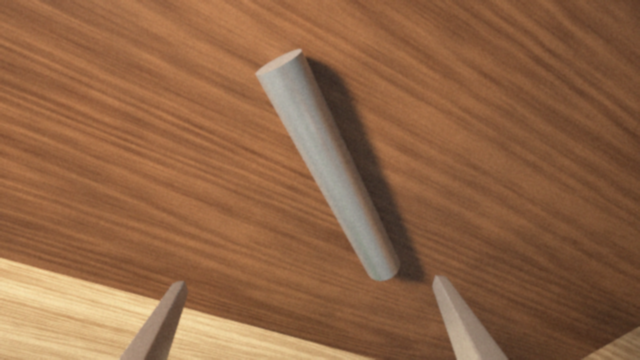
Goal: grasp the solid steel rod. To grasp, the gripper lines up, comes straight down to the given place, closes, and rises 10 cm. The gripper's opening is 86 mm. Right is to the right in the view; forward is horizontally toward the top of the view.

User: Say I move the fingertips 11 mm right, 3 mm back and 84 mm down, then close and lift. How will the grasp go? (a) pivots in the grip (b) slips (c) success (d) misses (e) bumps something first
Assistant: b

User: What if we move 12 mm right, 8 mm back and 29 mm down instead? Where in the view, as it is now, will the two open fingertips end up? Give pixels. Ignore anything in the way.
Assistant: (240, 243) and (436, 239)

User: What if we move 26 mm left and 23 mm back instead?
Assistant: (132, 328) and (357, 322)

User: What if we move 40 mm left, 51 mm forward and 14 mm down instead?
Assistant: (25, 134) and (319, 131)
